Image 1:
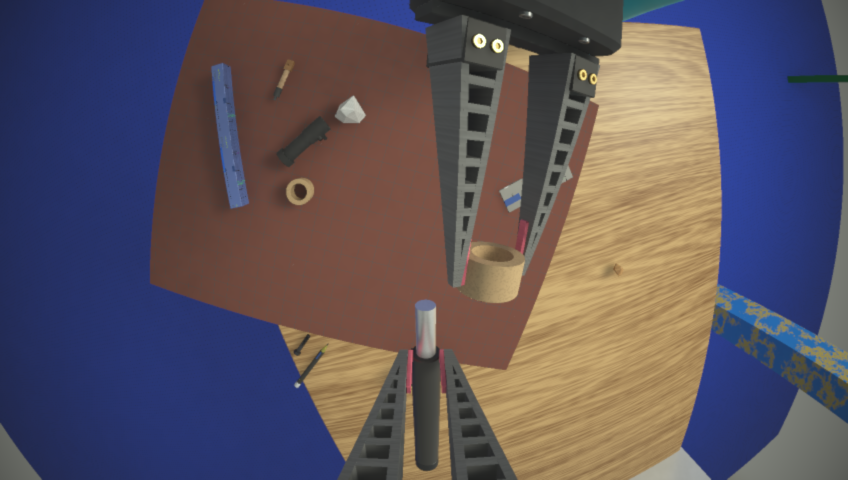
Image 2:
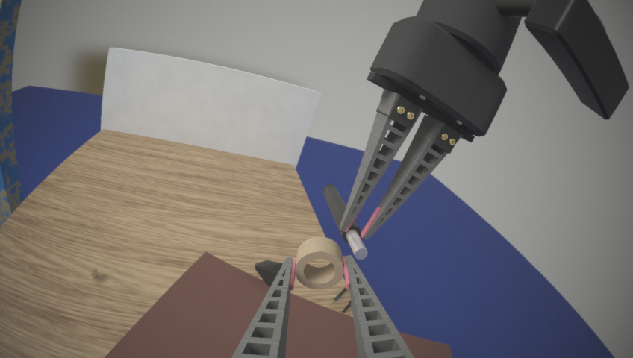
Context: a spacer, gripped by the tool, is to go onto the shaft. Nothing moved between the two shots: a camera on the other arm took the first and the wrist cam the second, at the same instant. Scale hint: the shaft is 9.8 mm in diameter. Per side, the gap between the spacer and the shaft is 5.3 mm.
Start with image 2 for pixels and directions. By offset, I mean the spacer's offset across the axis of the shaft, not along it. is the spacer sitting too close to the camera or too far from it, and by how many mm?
too close to the camera, 14.1 mm
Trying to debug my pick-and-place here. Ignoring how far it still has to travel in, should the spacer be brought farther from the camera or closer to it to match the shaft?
Farther
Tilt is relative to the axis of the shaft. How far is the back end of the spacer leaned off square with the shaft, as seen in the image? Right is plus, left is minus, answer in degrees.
-7°
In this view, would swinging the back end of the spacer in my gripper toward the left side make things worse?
Yes
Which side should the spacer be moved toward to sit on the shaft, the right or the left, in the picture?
right
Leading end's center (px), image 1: (486, 287)
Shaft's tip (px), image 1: (425, 305)
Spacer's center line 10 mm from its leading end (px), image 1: (490, 269)
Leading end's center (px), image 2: (319, 255)
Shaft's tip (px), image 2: (361, 254)
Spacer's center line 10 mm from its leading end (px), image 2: (319, 264)
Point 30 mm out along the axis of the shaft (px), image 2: (373, 279)
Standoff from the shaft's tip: 3.3 mm
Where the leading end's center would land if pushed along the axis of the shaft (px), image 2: (318, 253)
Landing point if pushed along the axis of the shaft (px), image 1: (486, 293)
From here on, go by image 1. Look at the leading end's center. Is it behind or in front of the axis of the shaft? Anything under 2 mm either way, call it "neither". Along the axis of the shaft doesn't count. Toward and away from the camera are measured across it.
Behind
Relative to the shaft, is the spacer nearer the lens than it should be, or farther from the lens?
Farther
